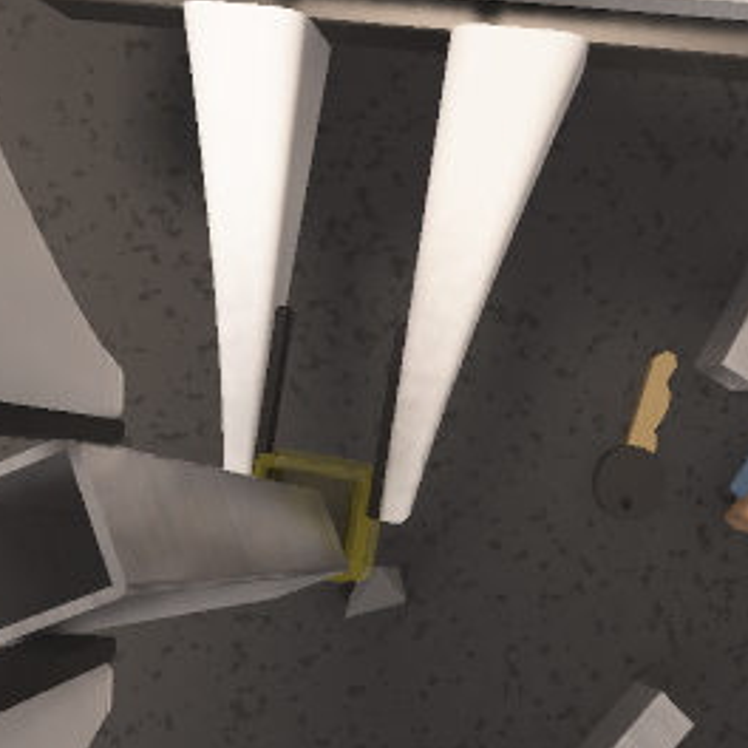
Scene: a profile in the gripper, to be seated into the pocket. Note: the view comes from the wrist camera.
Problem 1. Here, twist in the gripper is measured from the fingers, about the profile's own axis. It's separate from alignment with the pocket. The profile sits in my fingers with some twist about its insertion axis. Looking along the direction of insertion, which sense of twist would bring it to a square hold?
Clockwise
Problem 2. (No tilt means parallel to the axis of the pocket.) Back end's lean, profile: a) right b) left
b
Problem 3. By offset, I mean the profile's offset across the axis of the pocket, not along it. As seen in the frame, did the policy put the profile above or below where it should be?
Below
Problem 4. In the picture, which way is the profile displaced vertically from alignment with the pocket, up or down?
Down
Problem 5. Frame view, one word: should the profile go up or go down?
up
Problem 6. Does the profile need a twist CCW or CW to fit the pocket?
It needs a 31° twist CW.
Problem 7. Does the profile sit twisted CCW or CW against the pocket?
It sits twisted 31° CCW.
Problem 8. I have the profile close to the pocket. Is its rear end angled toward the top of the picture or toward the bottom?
Top
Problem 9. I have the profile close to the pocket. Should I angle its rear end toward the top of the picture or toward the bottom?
Bottom
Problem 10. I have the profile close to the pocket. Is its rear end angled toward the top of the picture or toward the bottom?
Top
